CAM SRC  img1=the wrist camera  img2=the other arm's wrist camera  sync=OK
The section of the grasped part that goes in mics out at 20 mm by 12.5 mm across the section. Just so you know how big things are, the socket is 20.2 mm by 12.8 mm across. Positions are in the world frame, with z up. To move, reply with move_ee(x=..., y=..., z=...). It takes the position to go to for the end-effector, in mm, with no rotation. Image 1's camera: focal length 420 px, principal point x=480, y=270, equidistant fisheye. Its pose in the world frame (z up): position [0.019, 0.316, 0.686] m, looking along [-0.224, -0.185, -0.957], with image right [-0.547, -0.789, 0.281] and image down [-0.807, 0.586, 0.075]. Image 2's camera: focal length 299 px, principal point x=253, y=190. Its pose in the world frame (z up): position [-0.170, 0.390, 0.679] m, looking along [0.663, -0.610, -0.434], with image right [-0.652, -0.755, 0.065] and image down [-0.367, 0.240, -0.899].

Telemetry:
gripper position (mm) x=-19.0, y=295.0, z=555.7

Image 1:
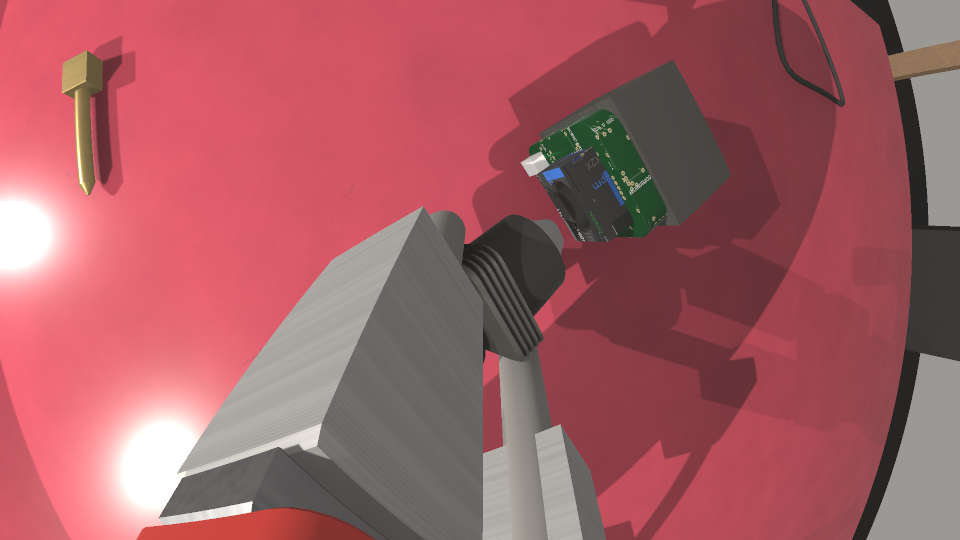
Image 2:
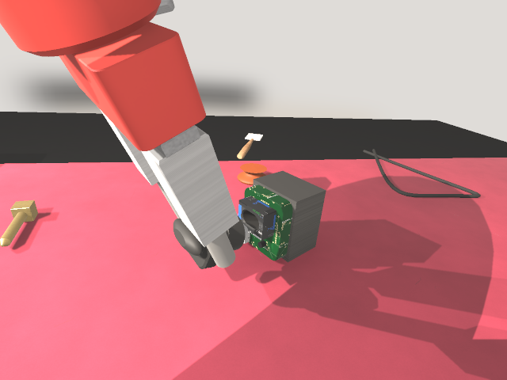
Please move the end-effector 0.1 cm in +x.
move_ee(x=-18.0, y=295.0, z=555.7)

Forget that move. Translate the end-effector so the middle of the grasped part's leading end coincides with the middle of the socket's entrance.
move_ee(x=-14.5, y=284.6, z=558.1)
